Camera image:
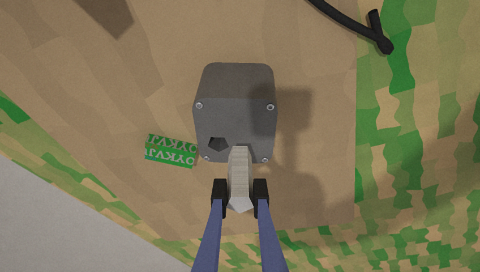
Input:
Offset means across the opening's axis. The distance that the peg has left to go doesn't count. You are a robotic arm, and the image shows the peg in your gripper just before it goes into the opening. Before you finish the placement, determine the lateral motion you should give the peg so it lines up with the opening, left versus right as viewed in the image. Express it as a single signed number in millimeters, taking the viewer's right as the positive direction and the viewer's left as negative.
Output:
-16.2 mm

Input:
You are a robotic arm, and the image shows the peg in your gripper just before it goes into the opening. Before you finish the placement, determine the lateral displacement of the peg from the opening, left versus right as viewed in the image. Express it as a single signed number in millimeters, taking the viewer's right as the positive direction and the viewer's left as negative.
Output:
+16.2 mm

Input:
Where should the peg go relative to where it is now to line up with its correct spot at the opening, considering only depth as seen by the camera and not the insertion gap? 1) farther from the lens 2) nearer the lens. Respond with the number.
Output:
1

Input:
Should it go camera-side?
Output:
No.

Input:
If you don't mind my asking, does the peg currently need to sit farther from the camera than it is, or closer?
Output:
farther

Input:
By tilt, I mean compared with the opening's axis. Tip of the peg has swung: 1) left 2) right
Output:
1

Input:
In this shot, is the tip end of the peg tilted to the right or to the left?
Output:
It's tilted to the left.

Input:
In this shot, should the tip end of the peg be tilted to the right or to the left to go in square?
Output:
It should be tilted to the right.

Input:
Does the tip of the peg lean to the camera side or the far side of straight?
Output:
It leans to the far side, by 4°.

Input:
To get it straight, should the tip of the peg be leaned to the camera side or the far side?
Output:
Lean it 4° to the camera side.
